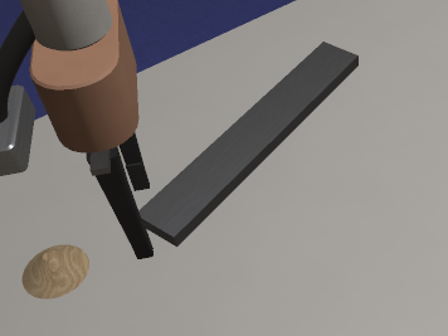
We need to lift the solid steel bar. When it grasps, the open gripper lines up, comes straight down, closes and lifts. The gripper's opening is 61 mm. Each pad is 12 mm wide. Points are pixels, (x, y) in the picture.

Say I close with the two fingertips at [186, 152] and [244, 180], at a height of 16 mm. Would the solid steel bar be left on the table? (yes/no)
yes
